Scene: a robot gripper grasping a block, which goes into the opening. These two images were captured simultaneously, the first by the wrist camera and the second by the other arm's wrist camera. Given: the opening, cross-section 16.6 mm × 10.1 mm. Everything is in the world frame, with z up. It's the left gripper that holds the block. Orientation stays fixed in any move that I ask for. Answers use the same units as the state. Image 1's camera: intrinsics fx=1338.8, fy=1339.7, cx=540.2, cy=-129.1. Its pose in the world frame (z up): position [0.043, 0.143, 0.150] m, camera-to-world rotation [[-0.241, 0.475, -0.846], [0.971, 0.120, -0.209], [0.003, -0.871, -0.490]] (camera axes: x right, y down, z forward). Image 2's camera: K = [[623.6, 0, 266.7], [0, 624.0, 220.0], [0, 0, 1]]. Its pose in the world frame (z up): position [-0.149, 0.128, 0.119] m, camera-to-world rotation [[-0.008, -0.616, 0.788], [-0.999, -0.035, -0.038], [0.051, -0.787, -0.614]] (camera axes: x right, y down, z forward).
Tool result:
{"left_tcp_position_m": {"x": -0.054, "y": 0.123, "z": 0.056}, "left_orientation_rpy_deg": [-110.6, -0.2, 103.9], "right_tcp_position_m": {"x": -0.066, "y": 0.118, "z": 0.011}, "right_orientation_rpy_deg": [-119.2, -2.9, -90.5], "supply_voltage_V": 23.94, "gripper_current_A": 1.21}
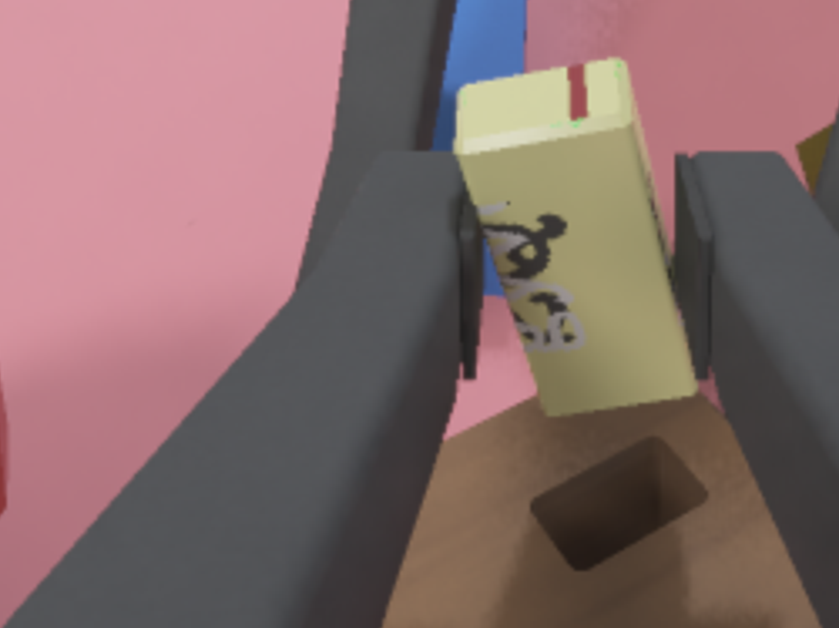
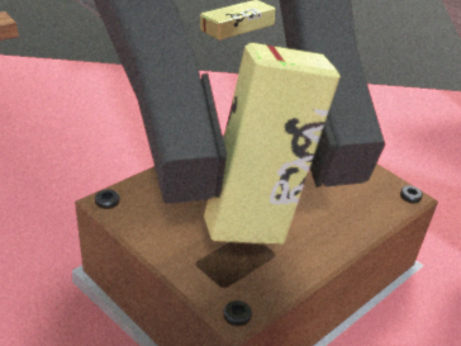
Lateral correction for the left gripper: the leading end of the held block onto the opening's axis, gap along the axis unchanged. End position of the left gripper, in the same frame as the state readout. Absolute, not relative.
{"x": -0.049, "y": 0.124, "z": 0.056}
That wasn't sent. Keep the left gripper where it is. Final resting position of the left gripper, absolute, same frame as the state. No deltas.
{"x": -0.054, "y": 0.123, "z": 0.056}
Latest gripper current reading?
1.21 A
